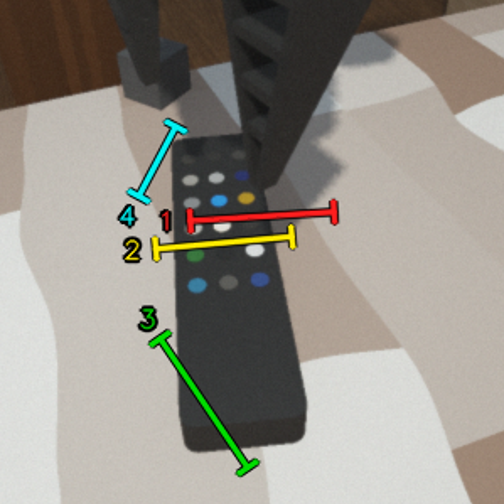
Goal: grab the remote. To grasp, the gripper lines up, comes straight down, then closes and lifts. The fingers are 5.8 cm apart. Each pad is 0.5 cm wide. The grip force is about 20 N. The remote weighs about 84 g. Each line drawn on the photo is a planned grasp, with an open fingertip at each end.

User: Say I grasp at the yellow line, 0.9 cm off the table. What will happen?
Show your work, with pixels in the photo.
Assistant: Open fingertips: (155, 248) and (291, 236)
Way in: clear.
The fingers overlap it by 0.7 cm from their tips.
Width at the pads: 4.0 cm
Once gripped, the pads press on it head-on.
Weight: about 84 g
Center of mass: (225, 259), 0.9 cm horizontally from the middle of where it's gripped
The pads can hold that.
Answer: It's held firmly, and lifts cleanly.
